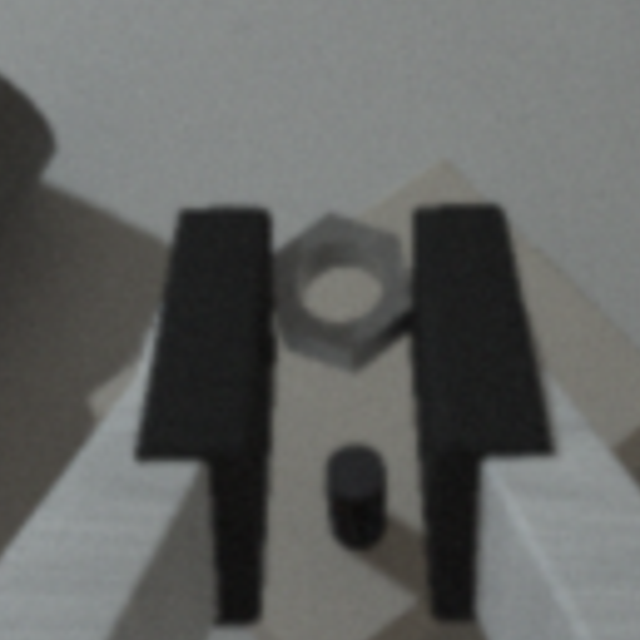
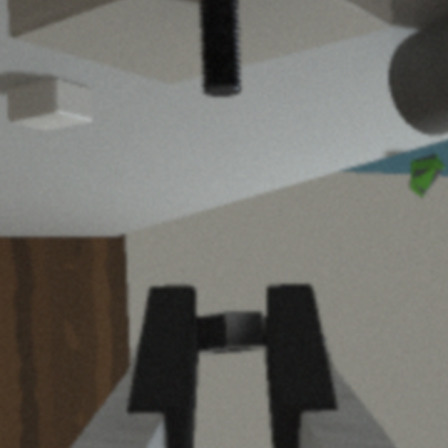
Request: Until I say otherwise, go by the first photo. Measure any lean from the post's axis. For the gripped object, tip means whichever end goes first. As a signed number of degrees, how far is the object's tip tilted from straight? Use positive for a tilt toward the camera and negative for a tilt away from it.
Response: -9°
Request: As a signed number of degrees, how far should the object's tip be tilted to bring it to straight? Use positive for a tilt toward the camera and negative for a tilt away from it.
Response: +9°
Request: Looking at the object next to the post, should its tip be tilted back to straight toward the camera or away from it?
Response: Its tip should be tilted back toward the camera.
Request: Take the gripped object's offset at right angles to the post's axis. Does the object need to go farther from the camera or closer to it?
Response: Farther from the camera, by 1.5 mm.
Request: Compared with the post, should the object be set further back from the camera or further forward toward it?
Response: Further back
